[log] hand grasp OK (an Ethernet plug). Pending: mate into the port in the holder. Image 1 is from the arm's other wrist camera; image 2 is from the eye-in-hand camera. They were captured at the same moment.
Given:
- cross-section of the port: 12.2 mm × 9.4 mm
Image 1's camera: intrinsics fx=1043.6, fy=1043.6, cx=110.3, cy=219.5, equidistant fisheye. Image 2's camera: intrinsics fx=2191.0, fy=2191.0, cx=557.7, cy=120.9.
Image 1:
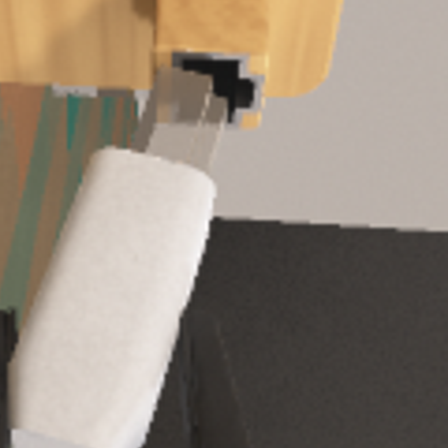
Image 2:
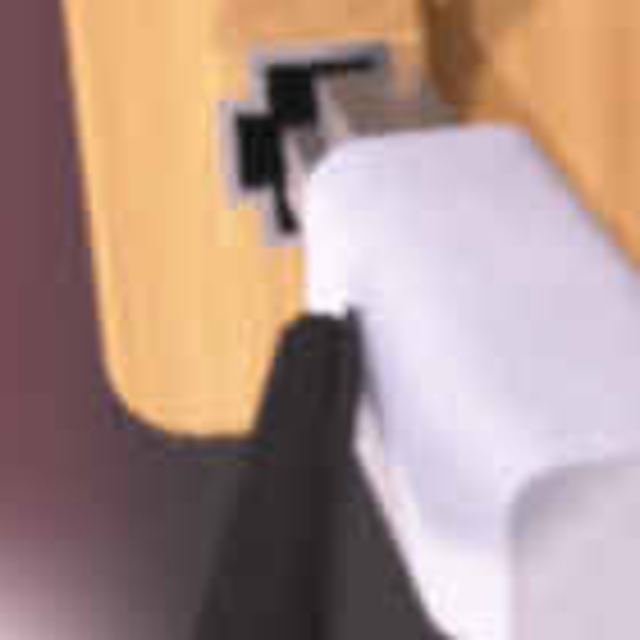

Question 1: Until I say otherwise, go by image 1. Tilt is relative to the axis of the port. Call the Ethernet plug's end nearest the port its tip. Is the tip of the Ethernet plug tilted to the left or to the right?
The tip is tilted to the right.
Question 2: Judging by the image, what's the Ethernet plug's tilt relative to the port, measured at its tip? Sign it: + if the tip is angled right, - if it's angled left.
12°
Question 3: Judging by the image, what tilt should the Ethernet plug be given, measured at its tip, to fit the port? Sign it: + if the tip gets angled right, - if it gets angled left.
-12°
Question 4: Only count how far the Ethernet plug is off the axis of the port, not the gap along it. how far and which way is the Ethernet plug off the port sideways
2.9 mm left
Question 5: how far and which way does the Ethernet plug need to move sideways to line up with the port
2.9 mm right
